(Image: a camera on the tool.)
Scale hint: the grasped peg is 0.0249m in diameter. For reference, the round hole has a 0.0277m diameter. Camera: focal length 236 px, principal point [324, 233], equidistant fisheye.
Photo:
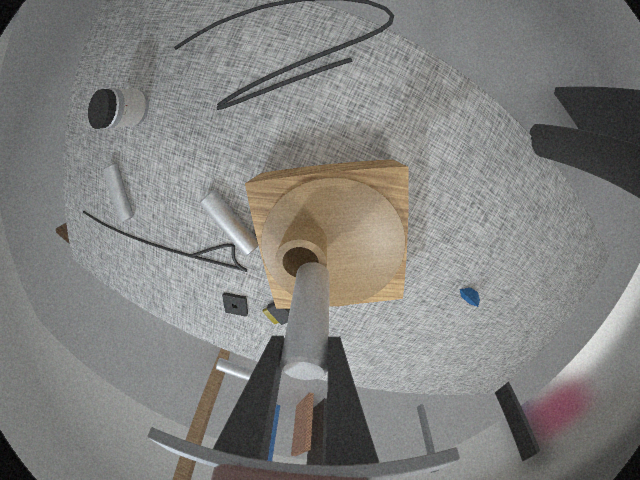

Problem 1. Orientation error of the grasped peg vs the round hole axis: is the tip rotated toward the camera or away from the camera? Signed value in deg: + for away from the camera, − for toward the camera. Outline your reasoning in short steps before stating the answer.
If it were straight, the grasped peg would be seen about 34° from end-on
It's seen about 39° from end-on
Its tail end leans 39 - 34 = 5° away from the camera, so its tip points toward the camera
Answer: -5

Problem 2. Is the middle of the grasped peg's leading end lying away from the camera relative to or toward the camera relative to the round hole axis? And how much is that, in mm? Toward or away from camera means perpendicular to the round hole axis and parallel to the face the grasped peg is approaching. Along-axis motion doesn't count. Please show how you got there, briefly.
Tip at [313, 273], round hole at [300, 263]
Gap along the axis ≈ 1.0 mm
Pushed straight in, it lands at [313, 273]
Its miss has a component of 7.6 px away from the camera
Scale that way ≈ 1.1 px/mm
Offset = 7.6 / 1.1 = 6.9 mm
Answer: Away, 6.9 mm

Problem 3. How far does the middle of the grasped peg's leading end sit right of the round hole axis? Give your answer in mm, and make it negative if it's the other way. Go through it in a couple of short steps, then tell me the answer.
Tip at [313, 273], round hole at [300, 263]
Gap along the axis ≈ 1.0 mm
Pushed straight in, it lands at [313, 273]
Its miss has a component of 14.3 px right
Scale that way ≈ 1.32 px/mm
Offset = 14.3 / 1.32 = 10.8 mm
Answer: 10.8

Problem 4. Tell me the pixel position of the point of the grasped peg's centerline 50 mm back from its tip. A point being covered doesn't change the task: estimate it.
[308, 325]

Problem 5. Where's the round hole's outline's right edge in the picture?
[318, 266]

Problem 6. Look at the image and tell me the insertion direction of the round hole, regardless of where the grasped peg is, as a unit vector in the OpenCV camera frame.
[0.02, -0.41, 0.91]

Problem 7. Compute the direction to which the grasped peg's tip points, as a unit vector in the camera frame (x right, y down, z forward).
[0.03, -0.49, 0.87]

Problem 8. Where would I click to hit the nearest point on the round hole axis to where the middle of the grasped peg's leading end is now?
[300, 263]
